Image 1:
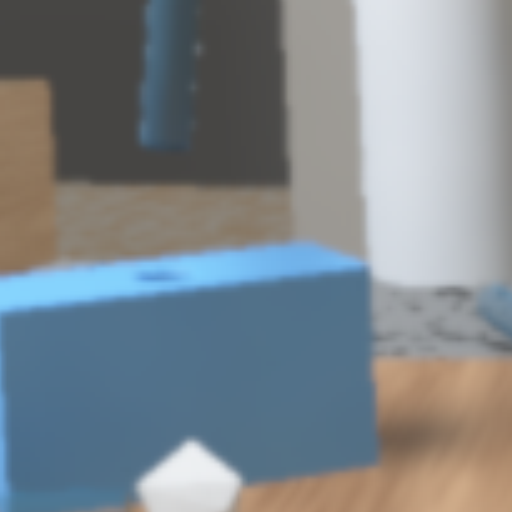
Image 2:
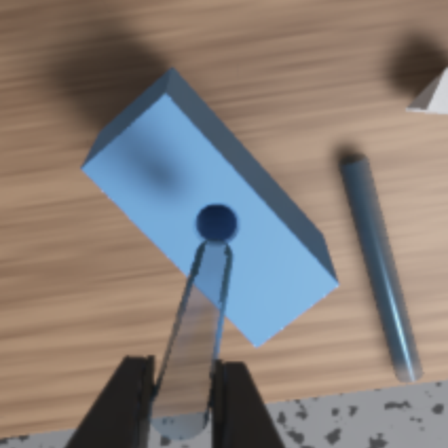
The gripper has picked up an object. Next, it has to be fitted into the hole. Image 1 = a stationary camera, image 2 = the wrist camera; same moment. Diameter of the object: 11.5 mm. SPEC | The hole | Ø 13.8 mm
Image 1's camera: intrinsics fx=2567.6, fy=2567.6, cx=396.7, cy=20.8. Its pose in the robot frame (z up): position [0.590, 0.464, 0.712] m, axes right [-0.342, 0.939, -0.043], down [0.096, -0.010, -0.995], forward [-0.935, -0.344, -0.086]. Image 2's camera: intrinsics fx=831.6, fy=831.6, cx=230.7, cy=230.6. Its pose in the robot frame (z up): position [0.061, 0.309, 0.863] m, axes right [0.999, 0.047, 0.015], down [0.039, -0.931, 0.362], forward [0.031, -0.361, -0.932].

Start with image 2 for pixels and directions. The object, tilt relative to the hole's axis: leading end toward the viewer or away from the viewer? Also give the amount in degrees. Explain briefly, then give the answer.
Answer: If it were straight, the object would be seen about 23° from end-on
It's seen about 18° from end-on
Its rear end leans 23 - 18 = 5° toward the viewer, so its leading end points away from the viewer
=> Away, 5°

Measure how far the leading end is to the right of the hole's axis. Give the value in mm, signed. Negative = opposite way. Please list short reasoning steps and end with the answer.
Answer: Leading end at (214, 256), hole at (216, 224)
Gap along the axis ≈ 29.5 mm
Pushed straight in, it lands at (214, 221)
Its miss has a component of 1.4 px to the left
Scale that way ≈ 3.02 px/mm
Offset = 1.4 / 3.02 = 0.5 mm
=> -0.5

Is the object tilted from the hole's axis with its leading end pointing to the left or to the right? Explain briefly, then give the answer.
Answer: Leading end at (214, 256)
50 mm back along its center line: (200, 318)
If it were straight, that would be at (213, 336)
The difference has a component of 13.4 px to the left
At about 4.15 px/mm, that's 13.4 / 4.15 = 3.2 mm
Its rear end leans asin(3.2 / 50) = 4° that way, so its leading end points to the right
=> Right

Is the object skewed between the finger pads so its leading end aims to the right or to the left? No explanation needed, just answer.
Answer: Right
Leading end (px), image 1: (165, 146)
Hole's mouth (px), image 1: (167, 274)
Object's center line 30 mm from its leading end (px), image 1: (174, 15)
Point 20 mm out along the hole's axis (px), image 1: (162, 188)
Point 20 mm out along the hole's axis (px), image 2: (216, 247)
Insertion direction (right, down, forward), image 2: [-0.01, -0.36, 0.93]
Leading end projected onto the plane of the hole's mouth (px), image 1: (172, 274)

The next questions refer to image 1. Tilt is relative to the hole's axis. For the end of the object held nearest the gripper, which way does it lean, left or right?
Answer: right
